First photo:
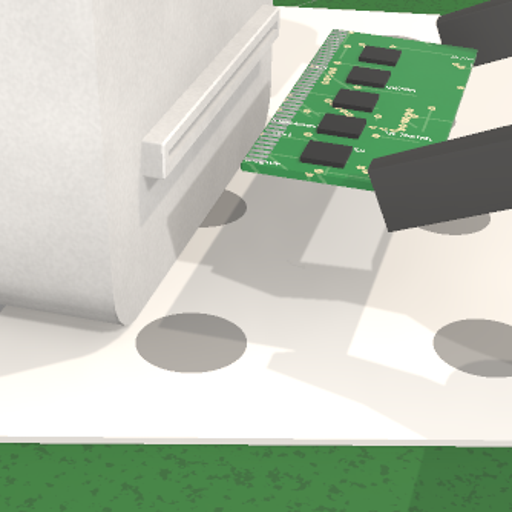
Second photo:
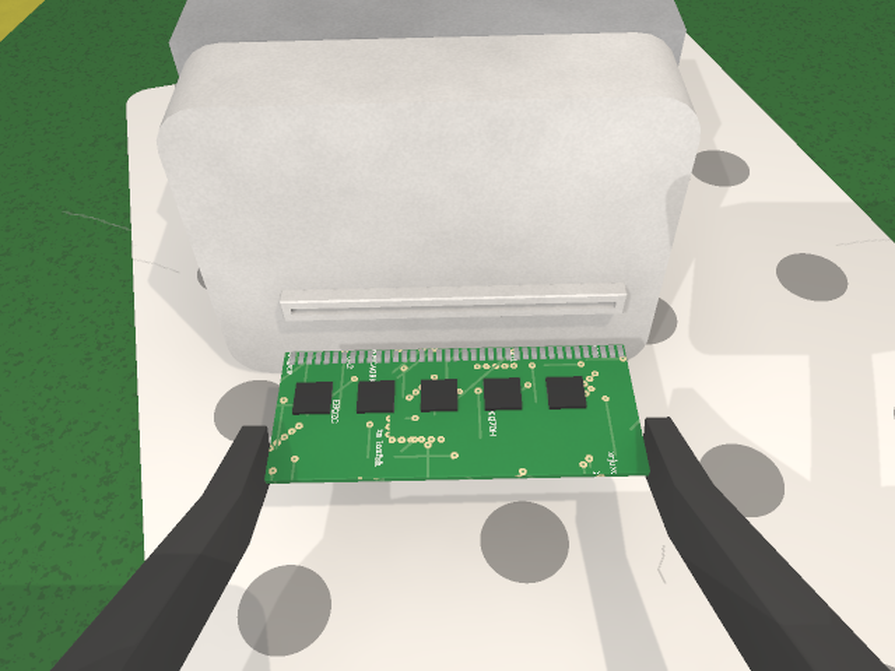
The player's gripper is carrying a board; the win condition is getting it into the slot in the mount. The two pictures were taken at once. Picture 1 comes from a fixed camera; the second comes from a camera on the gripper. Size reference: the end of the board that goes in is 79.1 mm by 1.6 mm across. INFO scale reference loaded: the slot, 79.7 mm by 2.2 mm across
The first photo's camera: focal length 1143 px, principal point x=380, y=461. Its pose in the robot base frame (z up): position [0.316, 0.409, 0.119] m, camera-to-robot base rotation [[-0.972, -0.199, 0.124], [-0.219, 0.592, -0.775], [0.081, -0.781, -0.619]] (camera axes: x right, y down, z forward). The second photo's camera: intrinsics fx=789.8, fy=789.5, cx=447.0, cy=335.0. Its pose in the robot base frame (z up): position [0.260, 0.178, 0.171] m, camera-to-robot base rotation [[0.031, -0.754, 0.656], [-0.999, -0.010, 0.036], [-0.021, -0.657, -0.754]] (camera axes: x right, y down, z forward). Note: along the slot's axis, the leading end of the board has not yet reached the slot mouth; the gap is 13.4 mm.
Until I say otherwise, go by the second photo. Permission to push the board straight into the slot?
Yes. It's lined up and straight, so guide it straight in.
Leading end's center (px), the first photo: x=292, y=90
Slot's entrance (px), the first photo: x=230, y=82
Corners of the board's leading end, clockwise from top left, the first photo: x=331, y=31, x=330, y=37, x=243, y=166, x=243, y=158
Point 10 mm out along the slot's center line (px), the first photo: x=276, y=89
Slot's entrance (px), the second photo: x=453, y=308
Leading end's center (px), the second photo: x=454, y=349
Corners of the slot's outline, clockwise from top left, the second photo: x=295, y=309, x=611, y=301, x=610, y=308, x=296, y=315
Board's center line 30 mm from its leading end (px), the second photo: x=456, y=459
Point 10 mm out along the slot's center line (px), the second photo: x=453, y=339
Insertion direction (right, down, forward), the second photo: [-0.01, -0.75, 0.66]
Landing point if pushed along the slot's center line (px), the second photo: x=453, y=308
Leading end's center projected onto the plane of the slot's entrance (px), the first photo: x=230, y=81

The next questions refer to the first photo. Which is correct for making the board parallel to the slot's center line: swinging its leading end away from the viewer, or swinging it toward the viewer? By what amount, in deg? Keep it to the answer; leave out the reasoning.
0°
